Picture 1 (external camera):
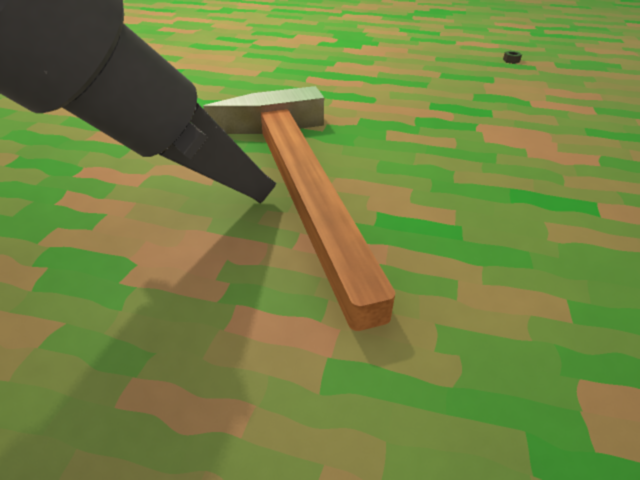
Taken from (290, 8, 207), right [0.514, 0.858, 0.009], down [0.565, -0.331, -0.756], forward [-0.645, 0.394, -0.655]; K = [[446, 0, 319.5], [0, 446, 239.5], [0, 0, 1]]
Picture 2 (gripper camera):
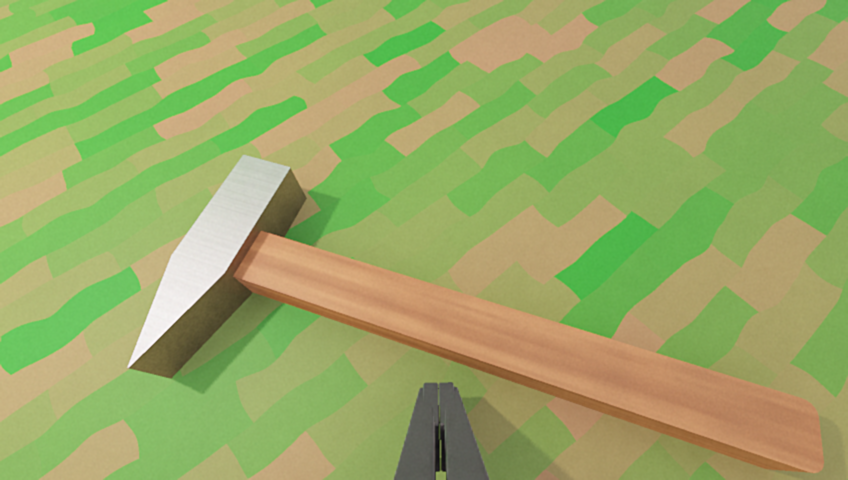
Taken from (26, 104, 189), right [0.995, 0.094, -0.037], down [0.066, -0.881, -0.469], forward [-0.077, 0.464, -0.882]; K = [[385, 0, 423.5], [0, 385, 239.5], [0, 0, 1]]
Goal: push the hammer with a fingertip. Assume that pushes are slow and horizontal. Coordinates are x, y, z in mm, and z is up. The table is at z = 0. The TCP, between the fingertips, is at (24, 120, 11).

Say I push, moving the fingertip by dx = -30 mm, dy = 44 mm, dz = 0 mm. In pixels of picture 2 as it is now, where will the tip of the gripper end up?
(384, 300)

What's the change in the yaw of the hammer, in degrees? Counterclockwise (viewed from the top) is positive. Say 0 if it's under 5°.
15

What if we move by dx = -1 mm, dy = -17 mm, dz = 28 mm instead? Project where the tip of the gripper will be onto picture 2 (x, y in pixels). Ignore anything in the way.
(433, 447)

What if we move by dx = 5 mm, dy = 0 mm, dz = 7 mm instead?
(450, 402)

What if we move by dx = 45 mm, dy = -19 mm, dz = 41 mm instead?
(582, 471)
